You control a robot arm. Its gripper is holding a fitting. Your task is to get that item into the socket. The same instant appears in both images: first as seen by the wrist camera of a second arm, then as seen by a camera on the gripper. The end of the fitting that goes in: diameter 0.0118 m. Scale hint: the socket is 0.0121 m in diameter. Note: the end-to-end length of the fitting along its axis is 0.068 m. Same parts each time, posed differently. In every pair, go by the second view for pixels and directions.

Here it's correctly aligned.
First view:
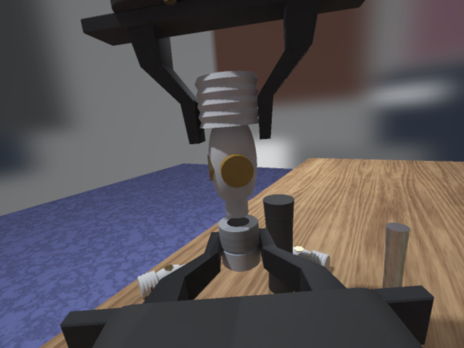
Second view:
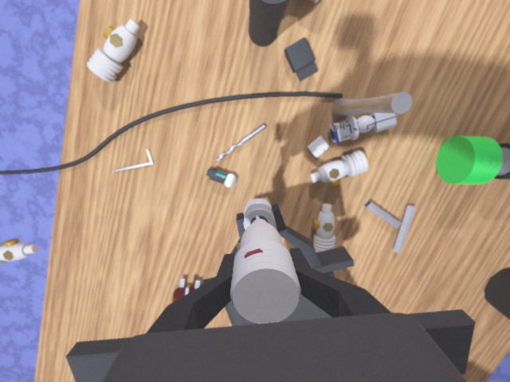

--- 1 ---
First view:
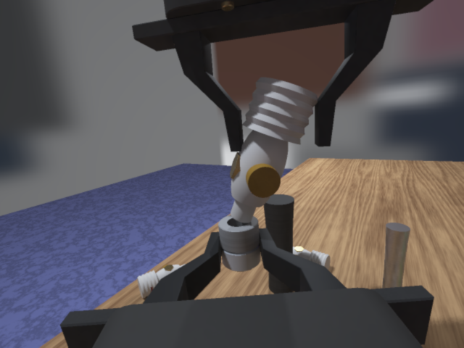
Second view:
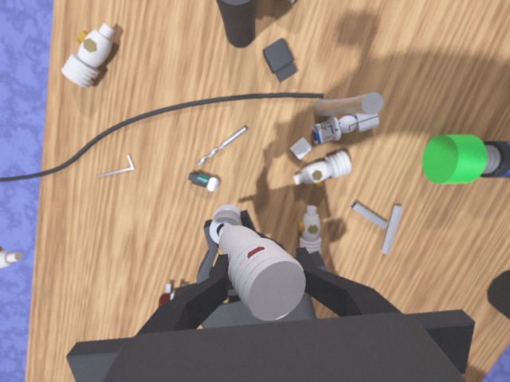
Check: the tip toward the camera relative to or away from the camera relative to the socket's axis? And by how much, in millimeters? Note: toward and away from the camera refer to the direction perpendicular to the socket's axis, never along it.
toward, 0.5 mm

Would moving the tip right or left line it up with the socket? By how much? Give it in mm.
left, 1.4 mm

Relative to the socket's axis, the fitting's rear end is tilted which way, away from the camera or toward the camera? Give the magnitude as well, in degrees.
toward, 8°
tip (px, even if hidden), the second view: [227, 232]
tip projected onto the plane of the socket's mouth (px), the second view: [228, 231]
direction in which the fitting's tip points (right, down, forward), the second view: [-0.40, -0.21, 0.89]
